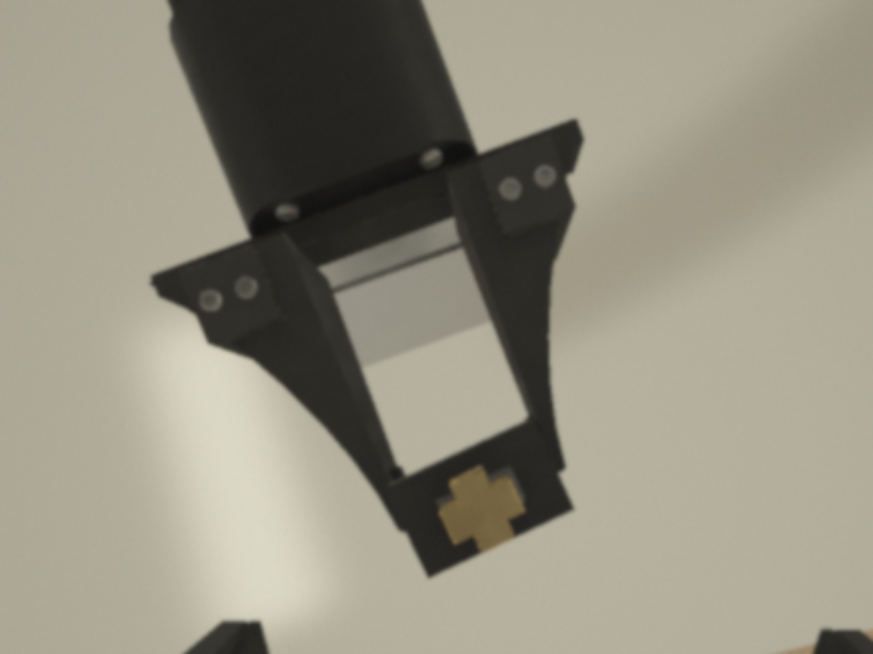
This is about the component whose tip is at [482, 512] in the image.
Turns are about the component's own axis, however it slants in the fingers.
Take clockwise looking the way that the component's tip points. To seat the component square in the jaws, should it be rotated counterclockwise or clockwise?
counterclockwise
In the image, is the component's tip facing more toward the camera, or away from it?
toward
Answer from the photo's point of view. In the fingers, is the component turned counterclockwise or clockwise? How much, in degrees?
4 degrees counterclockwise
